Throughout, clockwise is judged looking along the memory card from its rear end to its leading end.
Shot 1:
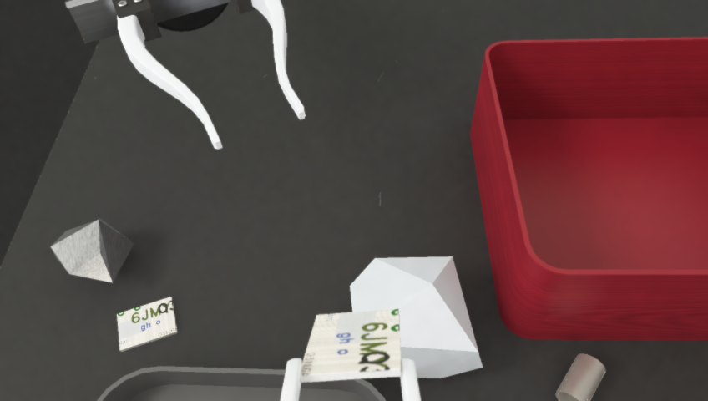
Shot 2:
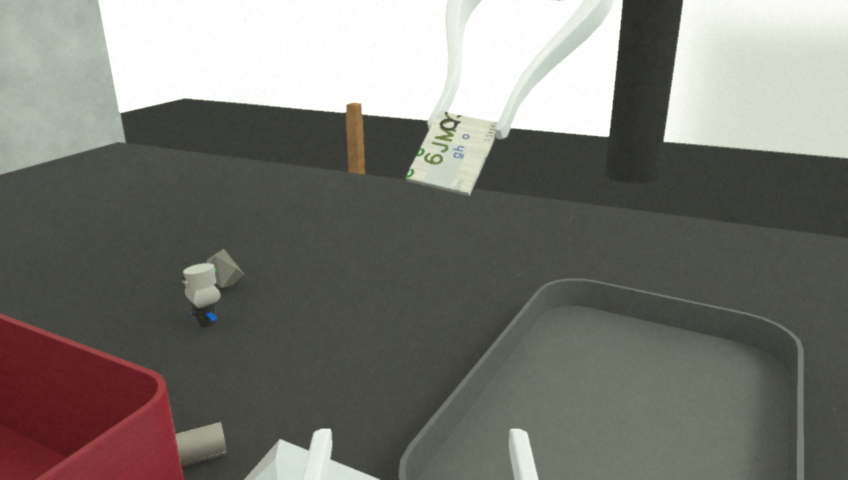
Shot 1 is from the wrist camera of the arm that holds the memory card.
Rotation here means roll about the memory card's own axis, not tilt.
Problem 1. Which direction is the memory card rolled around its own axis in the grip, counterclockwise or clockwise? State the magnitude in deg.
counterclockwise, 6°
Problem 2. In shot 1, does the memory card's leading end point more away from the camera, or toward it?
away
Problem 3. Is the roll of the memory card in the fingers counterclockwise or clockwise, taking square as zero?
counterclockwise
